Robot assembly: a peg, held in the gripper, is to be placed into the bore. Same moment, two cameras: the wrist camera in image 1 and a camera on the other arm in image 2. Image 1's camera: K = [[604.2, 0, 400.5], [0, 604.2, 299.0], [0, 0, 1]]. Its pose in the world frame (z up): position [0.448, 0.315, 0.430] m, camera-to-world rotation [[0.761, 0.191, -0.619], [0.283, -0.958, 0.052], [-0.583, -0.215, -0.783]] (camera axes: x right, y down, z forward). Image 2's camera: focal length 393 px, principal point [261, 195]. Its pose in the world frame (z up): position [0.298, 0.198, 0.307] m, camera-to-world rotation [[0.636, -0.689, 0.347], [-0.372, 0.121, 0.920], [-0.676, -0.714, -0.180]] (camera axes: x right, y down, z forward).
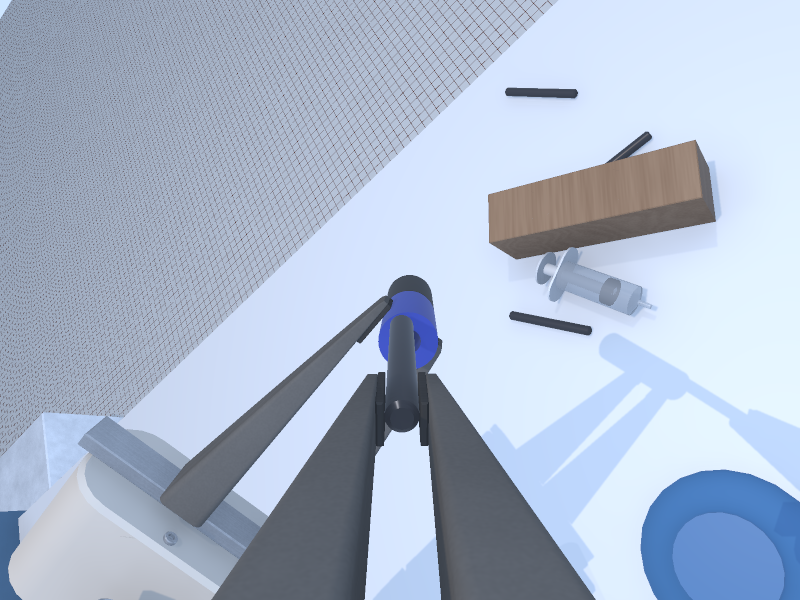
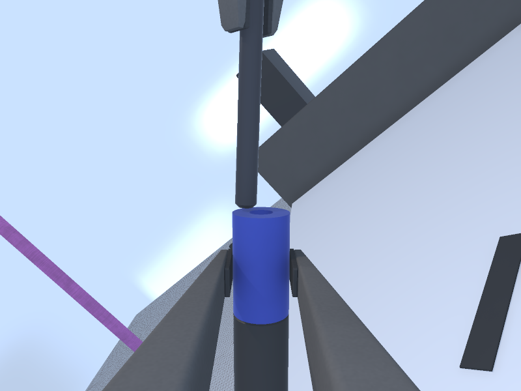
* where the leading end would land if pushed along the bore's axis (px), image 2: [245, 210]
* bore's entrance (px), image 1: [408, 341]
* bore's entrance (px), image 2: [261, 212]
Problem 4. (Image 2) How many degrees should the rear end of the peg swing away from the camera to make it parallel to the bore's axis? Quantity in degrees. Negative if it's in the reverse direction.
0.7
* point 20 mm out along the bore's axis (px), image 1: [407, 361]
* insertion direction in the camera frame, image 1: [0.02, -0.21, 0.98]
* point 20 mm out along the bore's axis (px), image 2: [261, 148]
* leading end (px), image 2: [245, 207]
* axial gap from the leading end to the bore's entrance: 1.1 mm
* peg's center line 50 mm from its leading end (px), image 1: [401, 388]
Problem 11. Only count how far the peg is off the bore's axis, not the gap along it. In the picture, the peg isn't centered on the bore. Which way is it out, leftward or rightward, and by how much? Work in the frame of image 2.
Leftward, 4.9 mm
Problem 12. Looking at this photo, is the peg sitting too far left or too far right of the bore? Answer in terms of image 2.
It's sitting too far left.
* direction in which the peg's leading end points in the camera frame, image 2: [-0.04, 0.99, 0.16]
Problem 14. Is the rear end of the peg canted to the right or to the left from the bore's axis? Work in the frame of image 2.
right
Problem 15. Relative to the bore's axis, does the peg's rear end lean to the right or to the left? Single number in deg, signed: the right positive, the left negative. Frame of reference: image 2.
2.1
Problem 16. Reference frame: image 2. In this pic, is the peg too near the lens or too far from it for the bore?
Too far
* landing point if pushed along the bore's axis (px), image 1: [401, 324]
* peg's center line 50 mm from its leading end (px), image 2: [250, 45]
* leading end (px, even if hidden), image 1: [401, 325]
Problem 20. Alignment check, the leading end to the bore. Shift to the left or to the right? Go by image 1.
right
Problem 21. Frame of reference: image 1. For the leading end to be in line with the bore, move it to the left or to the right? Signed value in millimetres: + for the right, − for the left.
2.3
